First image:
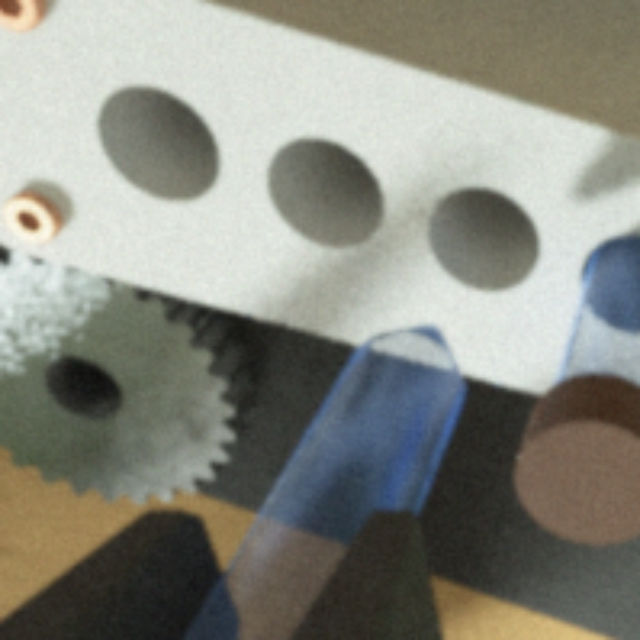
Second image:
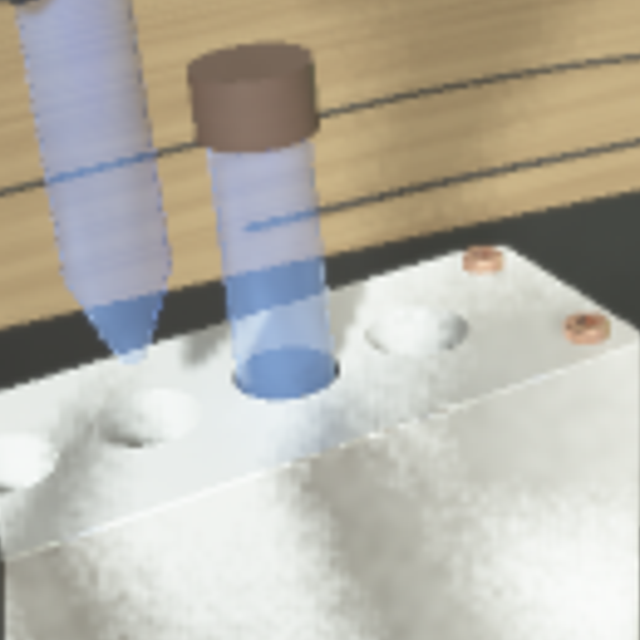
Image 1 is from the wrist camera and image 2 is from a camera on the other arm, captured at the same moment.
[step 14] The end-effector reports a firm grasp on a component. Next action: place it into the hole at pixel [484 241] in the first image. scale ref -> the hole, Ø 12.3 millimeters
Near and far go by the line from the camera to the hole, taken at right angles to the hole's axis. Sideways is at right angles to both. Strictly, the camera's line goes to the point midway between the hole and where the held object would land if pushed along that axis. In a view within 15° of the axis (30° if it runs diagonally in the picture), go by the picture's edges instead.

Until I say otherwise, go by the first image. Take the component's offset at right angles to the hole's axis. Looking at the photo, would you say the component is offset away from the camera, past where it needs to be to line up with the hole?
Yes
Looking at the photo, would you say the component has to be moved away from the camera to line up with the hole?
No
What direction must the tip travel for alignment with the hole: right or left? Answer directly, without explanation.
right
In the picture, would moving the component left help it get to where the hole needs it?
No
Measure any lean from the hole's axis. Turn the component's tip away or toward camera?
toward
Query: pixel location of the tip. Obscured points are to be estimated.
(431, 334)
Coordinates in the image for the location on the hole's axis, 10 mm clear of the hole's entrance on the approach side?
(464, 284)
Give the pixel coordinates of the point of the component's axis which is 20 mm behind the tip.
(379, 438)
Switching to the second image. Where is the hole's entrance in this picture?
(147, 417)
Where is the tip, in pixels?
(132, 358)
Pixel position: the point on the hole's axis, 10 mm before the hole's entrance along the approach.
(133, 336)
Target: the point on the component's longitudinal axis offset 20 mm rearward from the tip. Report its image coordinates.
(101, 175)
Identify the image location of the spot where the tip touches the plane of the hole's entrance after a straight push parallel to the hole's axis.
(148, 449)
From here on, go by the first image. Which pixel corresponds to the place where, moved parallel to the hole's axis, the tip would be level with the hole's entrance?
(454, 286)
